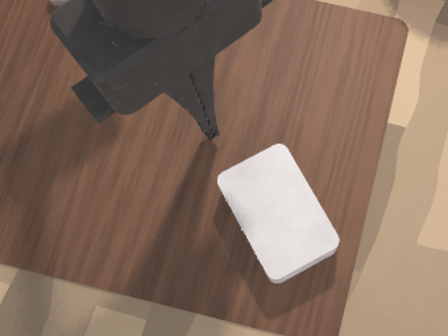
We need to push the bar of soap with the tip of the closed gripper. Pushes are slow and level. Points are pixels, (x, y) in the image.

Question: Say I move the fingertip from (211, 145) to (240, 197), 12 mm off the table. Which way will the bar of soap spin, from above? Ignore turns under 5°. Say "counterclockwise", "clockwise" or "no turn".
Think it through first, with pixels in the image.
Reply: In the image, it goes mostly down.
The center of mass is at (278, 214).
The push's line passes left of the center of mass.
Pushing down, left of the center of mass, turns it counterclockwise.
Answer: counterclockwise
